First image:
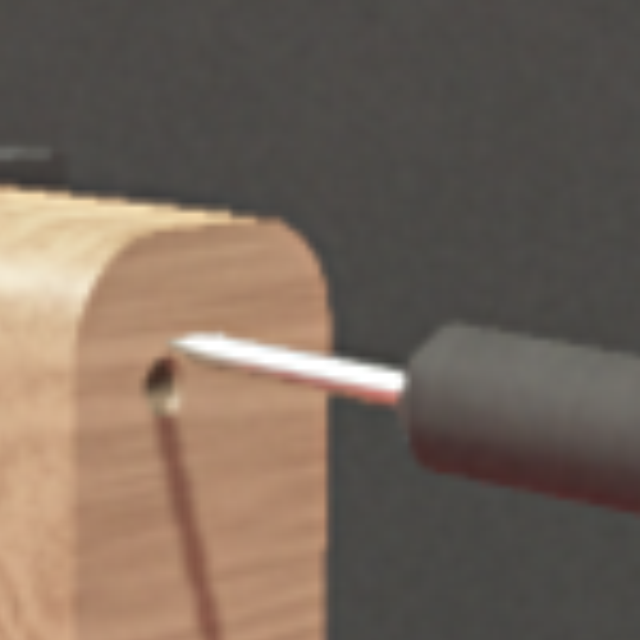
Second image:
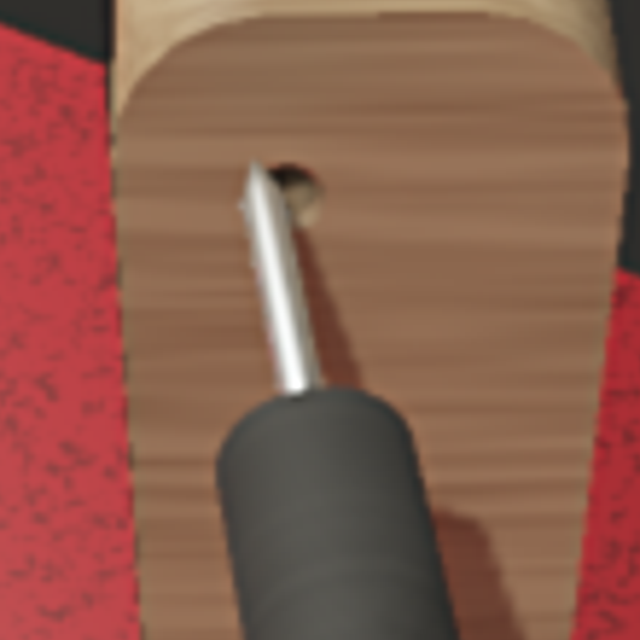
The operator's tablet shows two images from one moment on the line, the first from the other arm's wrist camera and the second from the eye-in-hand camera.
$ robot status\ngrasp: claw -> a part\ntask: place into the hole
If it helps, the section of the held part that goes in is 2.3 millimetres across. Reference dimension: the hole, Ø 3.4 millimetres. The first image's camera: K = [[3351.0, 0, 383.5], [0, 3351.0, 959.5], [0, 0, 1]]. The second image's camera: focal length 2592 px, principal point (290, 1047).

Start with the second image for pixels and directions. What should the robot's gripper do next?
Tilt the part's rear end 6° left and 4° towards the camera, pivoting on its tip. Shift the part 1.7 mm right and 3.6 mm away from the camera. Then slide it straight in.
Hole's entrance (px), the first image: (164, 386)
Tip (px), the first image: (166, 342)
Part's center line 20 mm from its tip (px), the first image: (400, 389)
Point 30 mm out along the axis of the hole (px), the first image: (491, 439)
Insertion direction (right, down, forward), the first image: [-0.79, -0.22, 0.58]
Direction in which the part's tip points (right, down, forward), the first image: [-0.85, -0.25, 0.47]
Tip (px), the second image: (255, 161)
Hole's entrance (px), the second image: (287, 197)
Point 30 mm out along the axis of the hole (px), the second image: (299, 560)
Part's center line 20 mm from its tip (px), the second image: (305, 412)
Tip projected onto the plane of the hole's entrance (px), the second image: (254, 143)
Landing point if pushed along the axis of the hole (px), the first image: (148, 340)
